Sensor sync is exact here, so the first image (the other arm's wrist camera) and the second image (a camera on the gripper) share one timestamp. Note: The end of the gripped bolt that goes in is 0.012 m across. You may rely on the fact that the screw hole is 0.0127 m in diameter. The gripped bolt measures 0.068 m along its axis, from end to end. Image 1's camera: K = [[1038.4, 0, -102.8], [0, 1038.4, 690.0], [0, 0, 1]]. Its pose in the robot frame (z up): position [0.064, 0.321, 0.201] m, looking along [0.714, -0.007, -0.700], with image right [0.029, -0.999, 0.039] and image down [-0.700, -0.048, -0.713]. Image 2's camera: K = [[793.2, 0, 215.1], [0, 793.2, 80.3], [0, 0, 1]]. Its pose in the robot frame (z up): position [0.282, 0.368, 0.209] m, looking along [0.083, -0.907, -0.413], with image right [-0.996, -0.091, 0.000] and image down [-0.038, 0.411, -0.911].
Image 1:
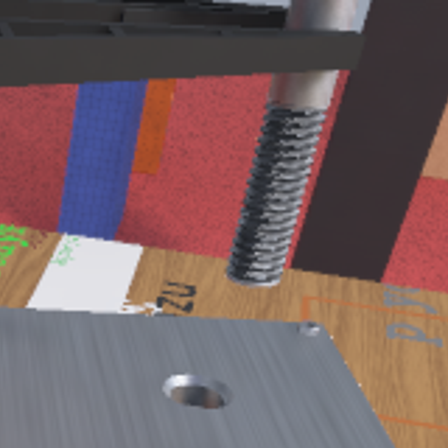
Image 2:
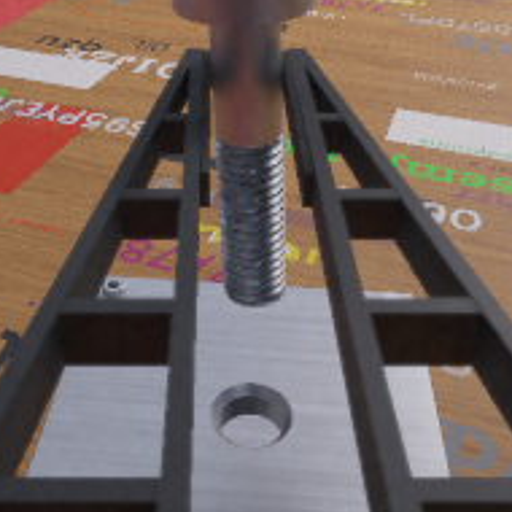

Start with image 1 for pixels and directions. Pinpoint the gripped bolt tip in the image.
(251, 278)
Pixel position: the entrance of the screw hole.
(198, 391)
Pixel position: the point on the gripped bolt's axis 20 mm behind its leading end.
(278, 176)
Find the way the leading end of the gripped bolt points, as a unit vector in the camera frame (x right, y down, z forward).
[-0.04, 0.75, 0.66]
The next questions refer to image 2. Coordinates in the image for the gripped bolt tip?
(254, 288)
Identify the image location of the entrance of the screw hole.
(251, 414)
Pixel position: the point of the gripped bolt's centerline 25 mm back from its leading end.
(250, 173)
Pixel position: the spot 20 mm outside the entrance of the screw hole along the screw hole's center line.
(253, 334)
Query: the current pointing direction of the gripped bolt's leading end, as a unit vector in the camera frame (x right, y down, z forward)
[0.05, 0.91, 0.41]
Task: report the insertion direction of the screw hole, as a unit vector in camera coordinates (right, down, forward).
[0.00, 0.91, 0.41]
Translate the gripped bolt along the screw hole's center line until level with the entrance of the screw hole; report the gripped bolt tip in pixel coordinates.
(252, 394)
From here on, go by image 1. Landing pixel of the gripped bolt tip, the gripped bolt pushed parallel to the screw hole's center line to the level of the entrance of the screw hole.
(219, 392)
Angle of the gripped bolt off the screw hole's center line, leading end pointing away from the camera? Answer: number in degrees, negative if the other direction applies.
-3
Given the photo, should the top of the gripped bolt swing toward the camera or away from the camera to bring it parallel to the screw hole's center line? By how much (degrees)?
Toward, 3°
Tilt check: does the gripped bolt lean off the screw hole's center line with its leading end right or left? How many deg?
Right, 1°
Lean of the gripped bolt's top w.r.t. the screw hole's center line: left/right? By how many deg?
Left, 1°
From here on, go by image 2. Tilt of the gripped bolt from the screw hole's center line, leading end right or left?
Right
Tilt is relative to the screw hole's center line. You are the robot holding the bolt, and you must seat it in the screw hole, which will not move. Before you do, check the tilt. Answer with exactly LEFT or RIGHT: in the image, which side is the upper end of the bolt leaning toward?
LEFT
